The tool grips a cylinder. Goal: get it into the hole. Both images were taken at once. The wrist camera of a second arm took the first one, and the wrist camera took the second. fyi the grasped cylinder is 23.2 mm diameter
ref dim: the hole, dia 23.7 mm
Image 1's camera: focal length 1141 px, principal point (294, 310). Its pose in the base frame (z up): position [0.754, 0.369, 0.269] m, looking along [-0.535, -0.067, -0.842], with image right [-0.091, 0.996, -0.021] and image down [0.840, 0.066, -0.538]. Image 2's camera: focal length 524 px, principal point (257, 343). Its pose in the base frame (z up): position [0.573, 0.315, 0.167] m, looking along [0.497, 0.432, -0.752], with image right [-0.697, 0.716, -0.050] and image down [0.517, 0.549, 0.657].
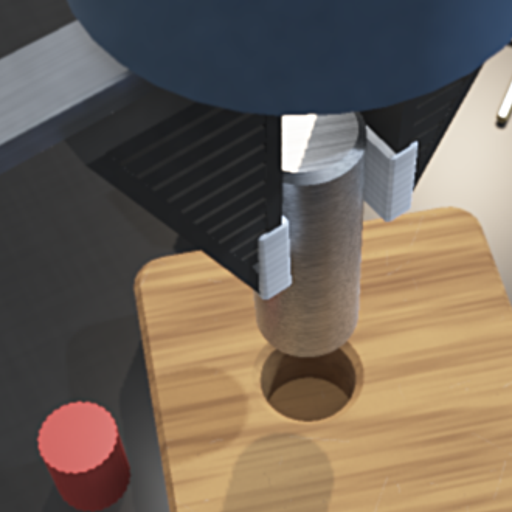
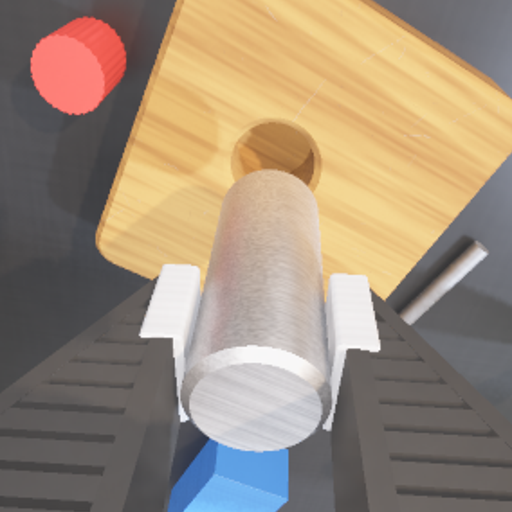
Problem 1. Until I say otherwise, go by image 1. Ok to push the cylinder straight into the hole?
Yes. It's lined up and straight, so push it straight in.
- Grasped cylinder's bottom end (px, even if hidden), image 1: (307, 316)
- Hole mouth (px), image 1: (307, 375)
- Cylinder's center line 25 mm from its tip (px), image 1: (305, 251)
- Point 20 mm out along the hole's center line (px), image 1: (306, 332)
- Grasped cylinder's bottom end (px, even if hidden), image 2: (269, 213)
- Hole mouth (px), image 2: (272, 168)
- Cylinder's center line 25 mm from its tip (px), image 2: (265, 270)
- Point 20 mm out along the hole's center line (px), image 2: (269, 200)
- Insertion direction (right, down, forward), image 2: [0.05, -0.66, 0.75]
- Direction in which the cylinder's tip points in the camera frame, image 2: [0.05, -0.66, 0.75]
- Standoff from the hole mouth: 26.8 mm
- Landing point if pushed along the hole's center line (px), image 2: (272, 168)
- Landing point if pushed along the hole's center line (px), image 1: (308, 374)

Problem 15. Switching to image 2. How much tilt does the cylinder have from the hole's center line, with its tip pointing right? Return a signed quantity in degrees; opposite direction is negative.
0
